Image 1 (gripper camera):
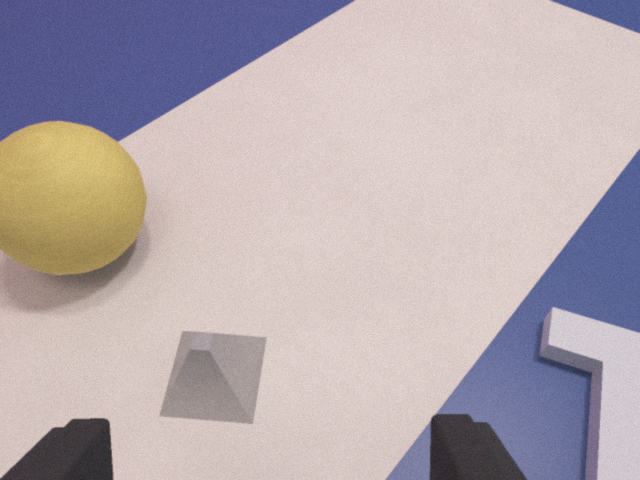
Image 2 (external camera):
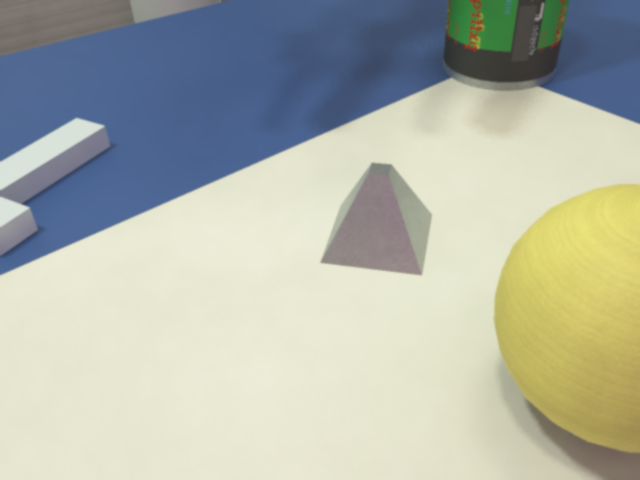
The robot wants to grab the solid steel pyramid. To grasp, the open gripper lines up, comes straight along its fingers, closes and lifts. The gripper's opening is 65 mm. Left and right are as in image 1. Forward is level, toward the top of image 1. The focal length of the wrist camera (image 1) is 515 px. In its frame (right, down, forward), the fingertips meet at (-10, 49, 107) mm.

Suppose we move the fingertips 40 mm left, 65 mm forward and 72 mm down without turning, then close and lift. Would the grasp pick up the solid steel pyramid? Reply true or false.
false

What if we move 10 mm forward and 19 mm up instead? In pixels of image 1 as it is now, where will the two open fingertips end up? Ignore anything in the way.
(95, 394) and (438, 390)

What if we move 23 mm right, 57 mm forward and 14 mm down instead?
(254, 280) and (474, 278)

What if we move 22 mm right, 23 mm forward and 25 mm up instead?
(216, 317) and (550, 313)

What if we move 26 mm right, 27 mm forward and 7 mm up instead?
(248, 342) and (534, 338)

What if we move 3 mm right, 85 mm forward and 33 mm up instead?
(166, 87) and (420, 85)

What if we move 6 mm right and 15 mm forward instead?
(155, 406) and (445, 403)
